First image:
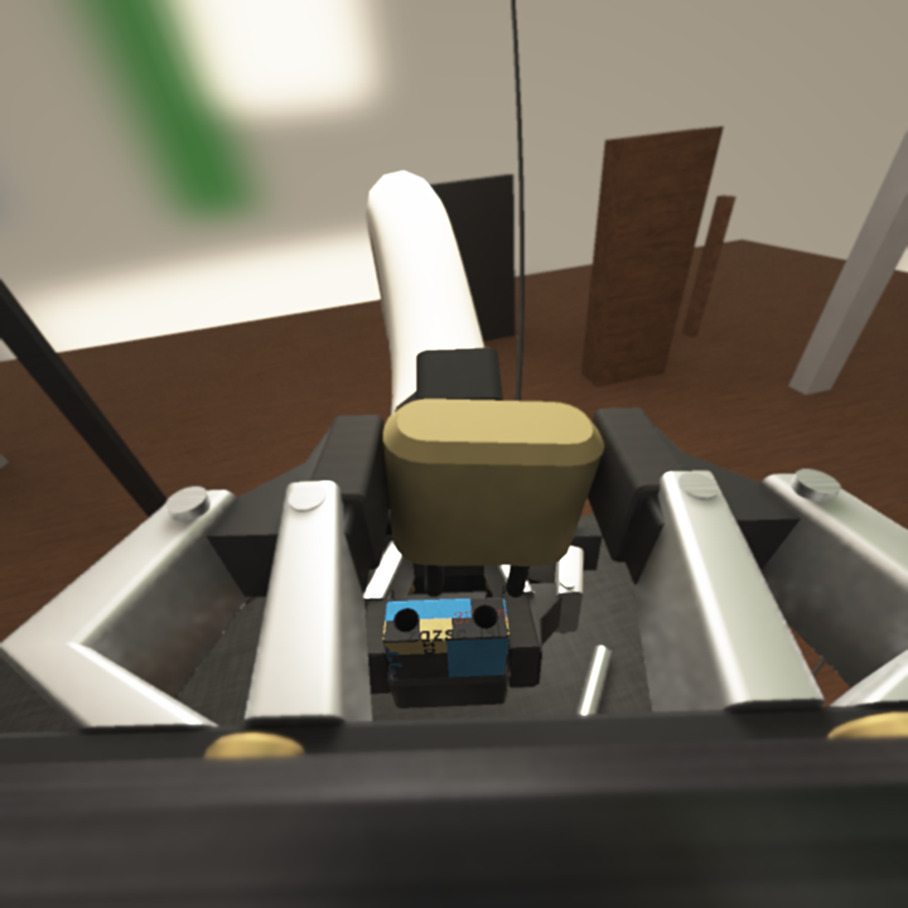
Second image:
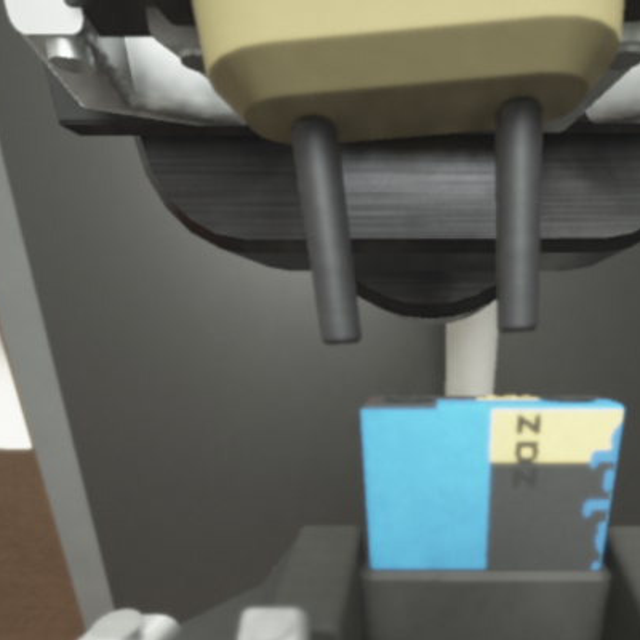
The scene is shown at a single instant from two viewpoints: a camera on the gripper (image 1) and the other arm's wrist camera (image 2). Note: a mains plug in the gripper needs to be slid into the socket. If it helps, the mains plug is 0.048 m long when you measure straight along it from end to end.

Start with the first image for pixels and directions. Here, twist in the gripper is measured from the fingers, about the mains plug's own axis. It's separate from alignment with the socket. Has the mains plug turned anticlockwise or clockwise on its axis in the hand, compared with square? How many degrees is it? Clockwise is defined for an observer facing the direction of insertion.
0 degrees
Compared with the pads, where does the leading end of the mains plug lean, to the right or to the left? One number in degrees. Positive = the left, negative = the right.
4
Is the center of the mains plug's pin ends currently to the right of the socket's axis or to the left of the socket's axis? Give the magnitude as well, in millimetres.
Right, 7.0 mm
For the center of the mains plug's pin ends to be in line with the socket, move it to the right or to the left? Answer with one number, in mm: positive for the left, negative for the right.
7.0
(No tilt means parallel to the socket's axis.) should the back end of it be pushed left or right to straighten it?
left
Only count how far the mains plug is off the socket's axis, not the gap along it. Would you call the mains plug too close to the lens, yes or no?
No
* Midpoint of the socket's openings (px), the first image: [445, 618]
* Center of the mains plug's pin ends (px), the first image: [474, 590]
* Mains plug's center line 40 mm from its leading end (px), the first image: [490, 458]
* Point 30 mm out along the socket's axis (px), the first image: [439, 537]
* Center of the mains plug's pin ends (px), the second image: [429, 338]
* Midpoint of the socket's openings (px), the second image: [488, 400]
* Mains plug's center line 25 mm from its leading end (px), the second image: [409, 19]
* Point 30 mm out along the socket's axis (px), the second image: [502, 62]
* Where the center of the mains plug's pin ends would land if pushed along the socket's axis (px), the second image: [429, 403]
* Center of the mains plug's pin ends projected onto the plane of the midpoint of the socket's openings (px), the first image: [474, 605]
